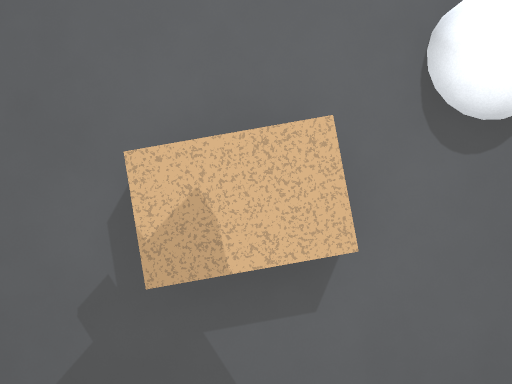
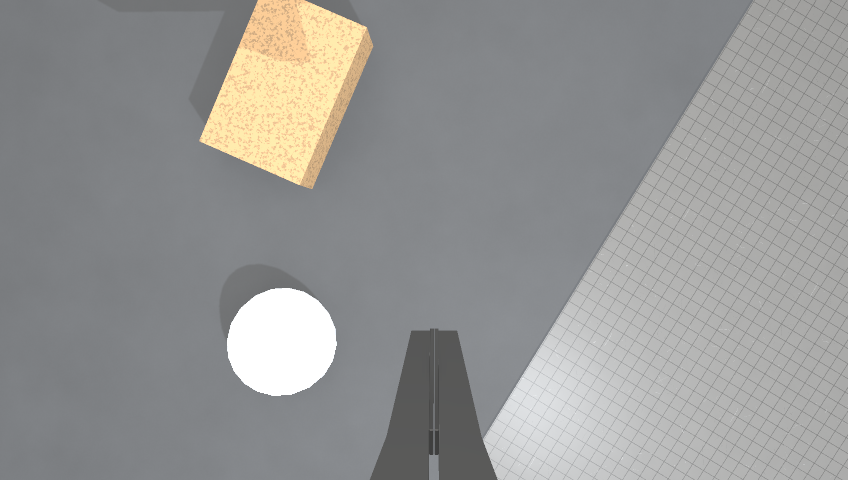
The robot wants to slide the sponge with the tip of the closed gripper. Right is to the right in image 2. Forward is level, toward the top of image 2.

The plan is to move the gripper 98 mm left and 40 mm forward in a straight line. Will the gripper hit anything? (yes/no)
no
